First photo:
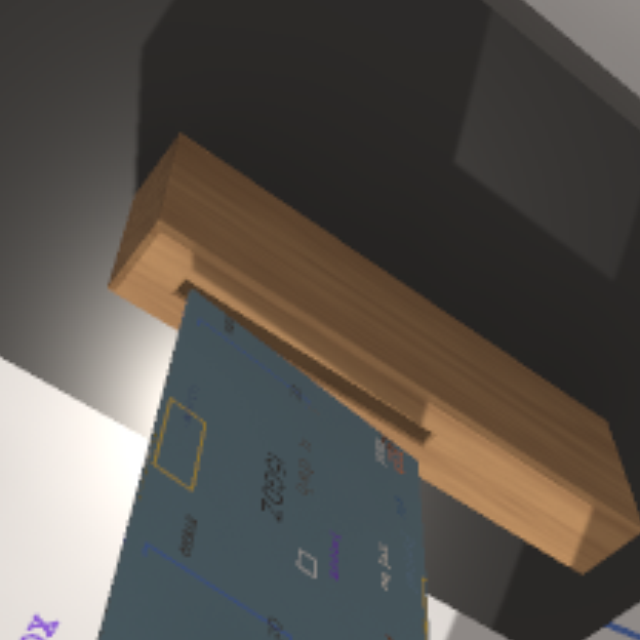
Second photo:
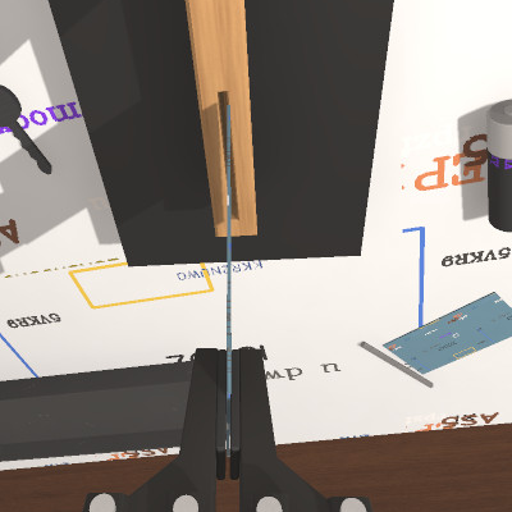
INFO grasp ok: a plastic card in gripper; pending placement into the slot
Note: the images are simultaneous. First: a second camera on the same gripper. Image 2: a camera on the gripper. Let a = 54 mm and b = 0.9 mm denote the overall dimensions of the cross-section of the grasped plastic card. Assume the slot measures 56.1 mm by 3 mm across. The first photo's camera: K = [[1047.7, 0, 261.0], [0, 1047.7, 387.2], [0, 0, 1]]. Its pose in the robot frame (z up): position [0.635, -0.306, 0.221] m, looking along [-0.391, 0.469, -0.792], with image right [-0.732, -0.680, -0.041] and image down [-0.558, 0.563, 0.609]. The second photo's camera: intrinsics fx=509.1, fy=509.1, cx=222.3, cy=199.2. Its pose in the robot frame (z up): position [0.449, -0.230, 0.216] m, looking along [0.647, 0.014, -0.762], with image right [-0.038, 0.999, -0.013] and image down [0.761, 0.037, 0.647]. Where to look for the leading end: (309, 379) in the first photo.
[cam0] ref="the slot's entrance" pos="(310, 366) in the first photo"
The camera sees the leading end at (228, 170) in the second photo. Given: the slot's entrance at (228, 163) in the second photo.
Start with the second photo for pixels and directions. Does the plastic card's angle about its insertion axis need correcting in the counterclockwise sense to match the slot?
Yes.
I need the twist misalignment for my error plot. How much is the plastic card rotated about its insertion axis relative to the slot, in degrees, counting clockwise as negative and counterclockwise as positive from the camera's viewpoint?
-5°
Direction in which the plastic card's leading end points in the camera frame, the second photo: [0.01, -0.68, 0.73]
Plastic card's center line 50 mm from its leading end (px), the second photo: (228, 284)
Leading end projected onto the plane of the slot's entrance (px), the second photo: (228, 163)
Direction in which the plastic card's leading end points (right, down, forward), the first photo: [0.08, -0.59, 0.81]
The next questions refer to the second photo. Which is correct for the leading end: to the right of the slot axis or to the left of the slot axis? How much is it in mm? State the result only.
0.0 mm
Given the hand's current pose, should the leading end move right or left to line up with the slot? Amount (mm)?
0.0 mm
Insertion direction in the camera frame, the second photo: [0.01, -0.65, 0.76]
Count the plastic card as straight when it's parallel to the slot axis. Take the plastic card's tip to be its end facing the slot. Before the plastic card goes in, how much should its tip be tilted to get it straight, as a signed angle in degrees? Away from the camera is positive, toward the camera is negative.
+3°
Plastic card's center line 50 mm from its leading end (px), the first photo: (293, 588)
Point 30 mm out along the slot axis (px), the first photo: (309, 479)
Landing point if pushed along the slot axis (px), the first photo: (309, 366)
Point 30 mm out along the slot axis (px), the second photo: (228, 219)
